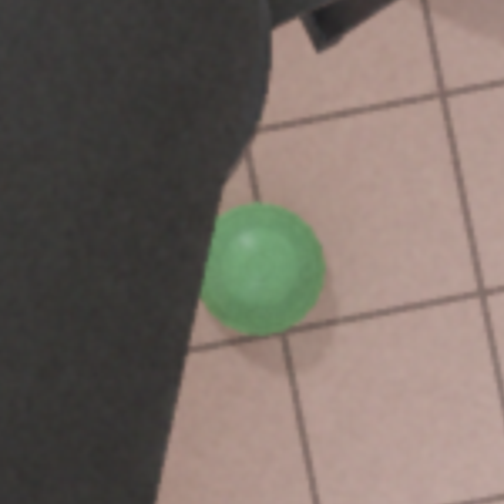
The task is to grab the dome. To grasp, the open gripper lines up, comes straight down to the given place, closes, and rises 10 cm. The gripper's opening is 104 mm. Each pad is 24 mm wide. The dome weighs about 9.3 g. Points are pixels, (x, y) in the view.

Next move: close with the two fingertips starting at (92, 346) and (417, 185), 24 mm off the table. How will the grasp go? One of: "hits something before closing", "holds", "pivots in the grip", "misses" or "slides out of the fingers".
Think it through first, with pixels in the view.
Way in: clear.
Between the pads: nothing. They close 5 mm short of it.
Answer: misses
